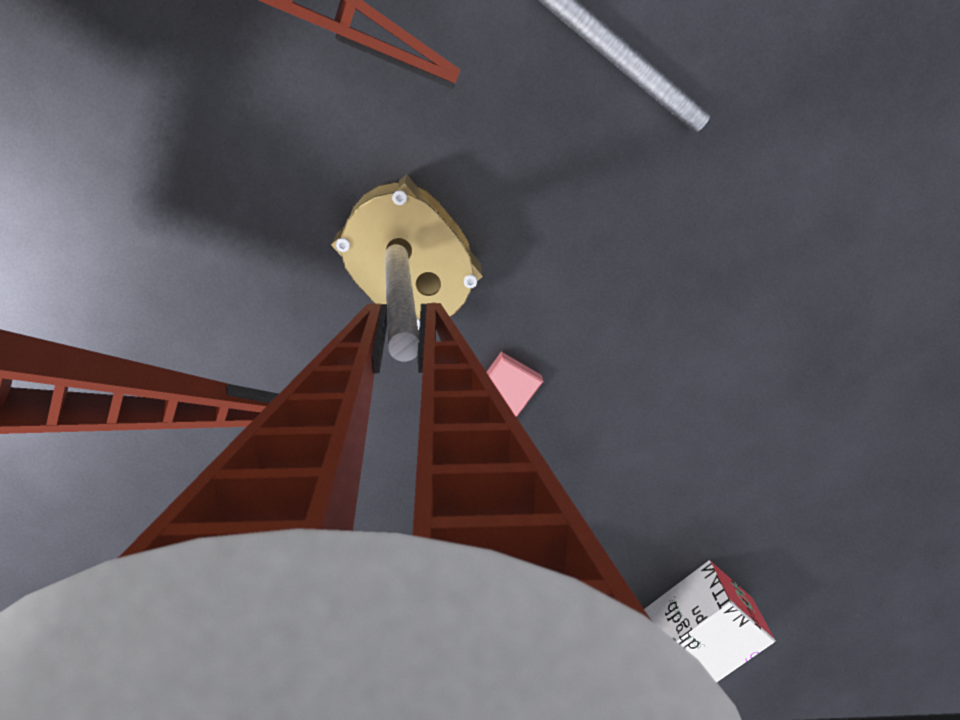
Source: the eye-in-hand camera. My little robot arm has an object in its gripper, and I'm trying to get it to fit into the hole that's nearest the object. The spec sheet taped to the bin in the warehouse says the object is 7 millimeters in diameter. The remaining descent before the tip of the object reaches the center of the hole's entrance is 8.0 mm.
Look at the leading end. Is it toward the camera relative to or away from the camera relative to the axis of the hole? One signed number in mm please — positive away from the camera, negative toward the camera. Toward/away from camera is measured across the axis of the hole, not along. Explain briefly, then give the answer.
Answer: Leading end at (396, 255), hole at (399, 250)
Gap along the axis ≈ 8.0 mm
Pushed straight in, it lands at (397, 248)
Its miss has a component of 1.9 px toward the camera
Scale that way ≈ 3.17 px/mm
Offset = 1.9 / 3.17 = 0.6 mm
So: -0.6
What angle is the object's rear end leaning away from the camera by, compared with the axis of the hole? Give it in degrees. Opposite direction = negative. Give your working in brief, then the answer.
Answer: Leading end at (396, 255)
50 mm back along its center line: (402, 321)
If it were straight, that would be at (384, 316)
The difference has a component of 2.2 px away from the camera
At about 3.99 px/mm, that's 2.2 / 3.99 = 0.6 mm
Its rear end leans asin(0.6 / 50) = 1° that way, so its leading end points toward the camera
So: +1
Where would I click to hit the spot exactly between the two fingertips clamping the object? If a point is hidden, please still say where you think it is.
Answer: (404, 311)
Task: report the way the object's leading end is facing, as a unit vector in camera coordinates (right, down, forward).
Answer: [-0.13, -0.44, 0.89]
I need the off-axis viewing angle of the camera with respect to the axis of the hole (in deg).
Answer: 16 degrees
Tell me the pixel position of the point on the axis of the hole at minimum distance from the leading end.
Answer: (397, 258)
